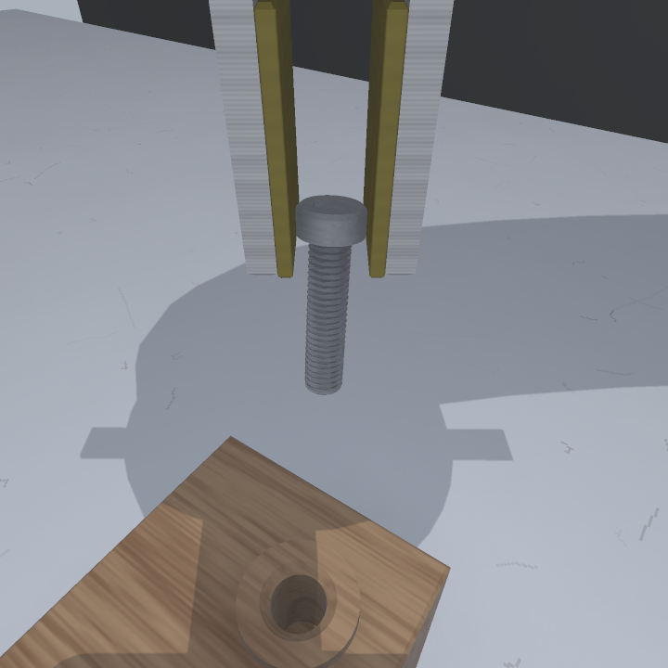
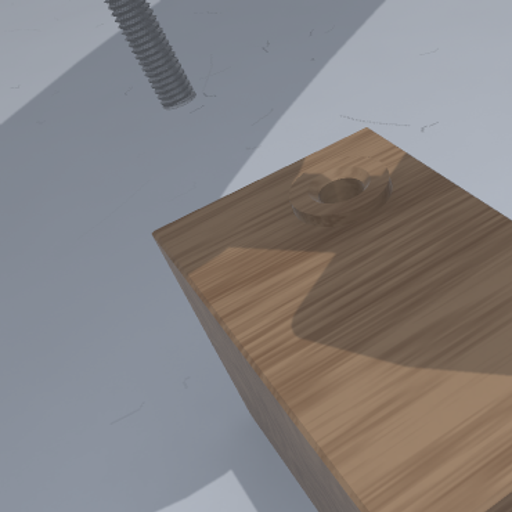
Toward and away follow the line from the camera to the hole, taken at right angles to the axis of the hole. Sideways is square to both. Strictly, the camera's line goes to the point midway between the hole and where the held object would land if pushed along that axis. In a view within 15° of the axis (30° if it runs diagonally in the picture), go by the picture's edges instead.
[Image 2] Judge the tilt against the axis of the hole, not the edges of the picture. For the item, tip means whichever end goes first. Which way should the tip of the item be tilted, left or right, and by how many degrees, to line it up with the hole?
Left, 5 degrees
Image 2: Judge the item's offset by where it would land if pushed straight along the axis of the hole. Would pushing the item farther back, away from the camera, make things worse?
Yes
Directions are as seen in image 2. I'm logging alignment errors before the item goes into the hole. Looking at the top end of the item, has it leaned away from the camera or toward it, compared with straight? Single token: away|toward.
away
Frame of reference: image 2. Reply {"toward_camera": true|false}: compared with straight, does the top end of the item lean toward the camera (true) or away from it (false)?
{"toward_camera": false}
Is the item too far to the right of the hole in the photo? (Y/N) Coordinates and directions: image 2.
N
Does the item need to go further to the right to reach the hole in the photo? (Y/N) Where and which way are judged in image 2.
Y
